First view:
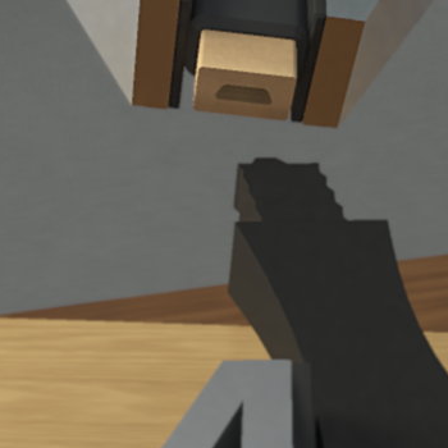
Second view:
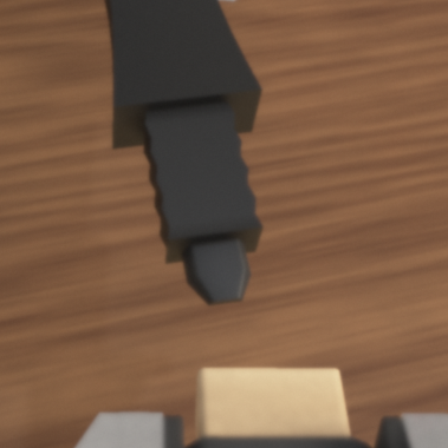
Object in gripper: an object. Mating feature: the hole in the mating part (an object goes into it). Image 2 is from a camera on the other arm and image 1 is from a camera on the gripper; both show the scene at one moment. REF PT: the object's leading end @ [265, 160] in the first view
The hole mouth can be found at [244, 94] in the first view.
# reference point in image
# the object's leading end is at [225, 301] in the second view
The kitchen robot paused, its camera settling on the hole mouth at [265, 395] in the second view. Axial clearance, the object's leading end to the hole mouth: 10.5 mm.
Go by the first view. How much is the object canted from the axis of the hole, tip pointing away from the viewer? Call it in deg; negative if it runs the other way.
+18
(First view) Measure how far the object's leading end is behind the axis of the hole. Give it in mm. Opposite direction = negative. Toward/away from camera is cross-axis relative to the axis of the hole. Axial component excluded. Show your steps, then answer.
The first view: tip at [265, 160], hole at [244, 94]
The second view: tip at [225, 301], hole at [265, 395]
Let g be the gap along the axis, d the offset away from the first view's camera, and s the offset to the right in the first view
s ≈ 2.6 mm
In the first view it looks 7.3 mm out along the axis: 0.67 g + 0.74 d - 0.01 s = 7.3
In the second view it looks 8.6 mm out along the axis: 0.8 g - 0.57 d + 0.15 s = 8.6
Solving: g = 10.5 mm, d = 0.4 mm
So: +0.4
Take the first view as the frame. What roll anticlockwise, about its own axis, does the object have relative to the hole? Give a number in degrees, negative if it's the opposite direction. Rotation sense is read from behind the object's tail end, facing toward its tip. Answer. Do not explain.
+1
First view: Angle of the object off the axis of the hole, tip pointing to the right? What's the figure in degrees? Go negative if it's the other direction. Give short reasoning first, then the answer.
Tip at [265, 160]
30 mm back along its center line: [334, 317]
If it were straight, that would be at [261, 394]
The difference has a component of 68.3 px to the right
At about 11.23 px/mm, that's 68.3 / 11.23 = 6.1 mm
Its tail end leans asin(6.1 / 30) = 12° that way, so its tip points to the left
So: -12
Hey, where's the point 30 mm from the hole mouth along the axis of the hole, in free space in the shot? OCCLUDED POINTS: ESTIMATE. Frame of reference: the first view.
[236, 299]
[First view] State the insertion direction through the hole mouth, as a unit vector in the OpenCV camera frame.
[0.02, -0.70, 0.71]
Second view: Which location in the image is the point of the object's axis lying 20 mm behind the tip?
[185, 119]
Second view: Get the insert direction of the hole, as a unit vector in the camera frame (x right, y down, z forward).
[-0.01, 0.67, -0.74]
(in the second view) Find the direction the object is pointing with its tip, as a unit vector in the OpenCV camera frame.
[0.16, 0.87, -0.47]
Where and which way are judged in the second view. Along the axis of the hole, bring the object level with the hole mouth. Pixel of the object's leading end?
[233, 395]
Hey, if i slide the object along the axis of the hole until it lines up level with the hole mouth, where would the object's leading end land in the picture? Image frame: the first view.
[266, 97]
